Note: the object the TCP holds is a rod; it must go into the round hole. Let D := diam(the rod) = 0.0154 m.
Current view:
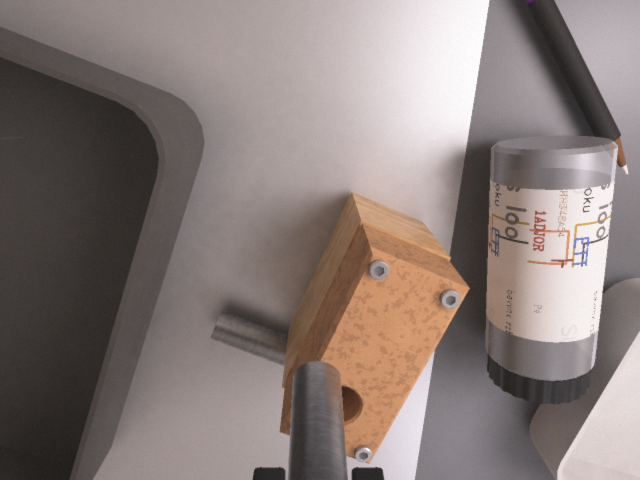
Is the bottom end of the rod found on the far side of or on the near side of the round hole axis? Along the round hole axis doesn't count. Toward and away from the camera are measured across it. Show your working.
Tip at (316, 379), round hole at (338, 405)
Gap along the axis ≈ 15.9 mm
Pushed straight in, it lands at (317, 353)
Its miss has a component of 53.4 px to the near side
Scale that way ≈ 2.4 px/mm
Offset = 53.4 / 2.4 = 22.2 mm
Answer: Near side
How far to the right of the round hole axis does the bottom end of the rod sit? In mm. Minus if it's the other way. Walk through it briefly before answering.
Tip at (316, 379), round hole at (338, 405)
Gap along the axis ≈ 15.9 mm
Pushed straight in, it lands at (317, 353)
Its miss has a component of 19.7 px left
Scale that way ≈ 2.78 px/mm
Offset = 19.7 / 2.78 = 7.1 mm
Answer: -7.1
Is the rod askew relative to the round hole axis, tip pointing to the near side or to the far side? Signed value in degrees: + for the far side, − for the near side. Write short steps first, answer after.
If it were straight, the rod would be seen about 34° from end-on
It's seen about 45° from end-on
Its rear end leans 45 - 34 = 11° to the far side, so its tip points to the near side
Answer: -11
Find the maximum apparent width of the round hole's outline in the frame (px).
44 px
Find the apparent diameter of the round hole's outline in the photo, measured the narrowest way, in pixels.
37 px
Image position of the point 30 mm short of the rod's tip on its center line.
(317, 462)
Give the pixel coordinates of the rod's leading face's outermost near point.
(316, 361)
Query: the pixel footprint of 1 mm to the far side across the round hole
2.3
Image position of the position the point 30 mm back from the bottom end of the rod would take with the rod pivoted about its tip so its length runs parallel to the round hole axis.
(316, 446)
